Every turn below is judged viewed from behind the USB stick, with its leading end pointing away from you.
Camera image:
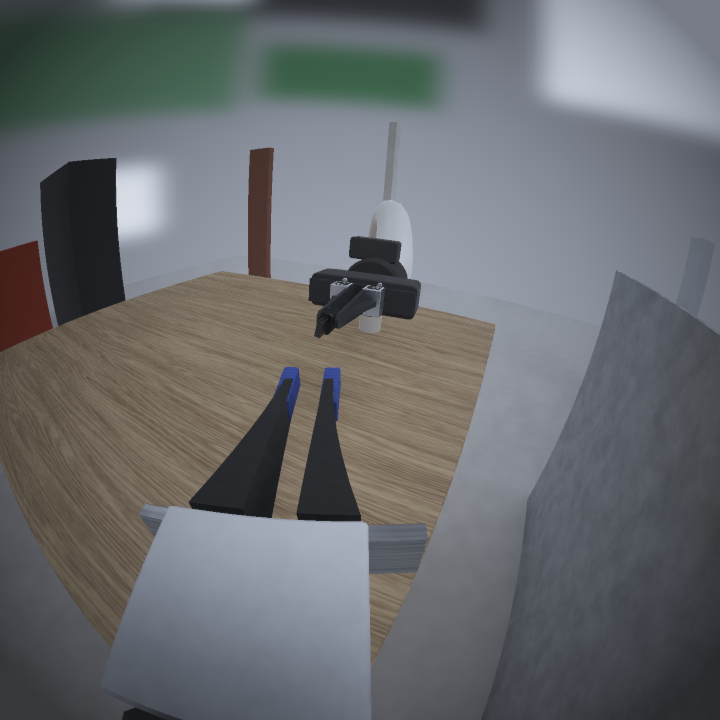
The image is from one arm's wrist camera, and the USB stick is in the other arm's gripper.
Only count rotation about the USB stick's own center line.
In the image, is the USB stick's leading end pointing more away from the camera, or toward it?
Toward

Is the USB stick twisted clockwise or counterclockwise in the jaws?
Counterclockwise
